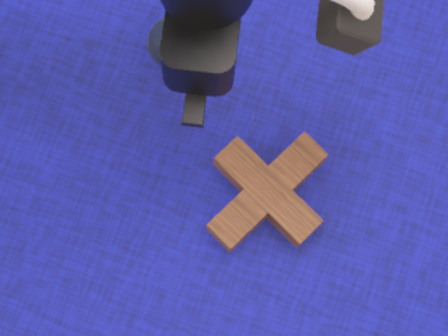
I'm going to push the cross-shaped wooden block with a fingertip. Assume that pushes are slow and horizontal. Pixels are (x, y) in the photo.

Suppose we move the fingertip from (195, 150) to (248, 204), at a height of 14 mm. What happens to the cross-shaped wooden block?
It slides, and turns counterclockwise by about 20° (seen from above).
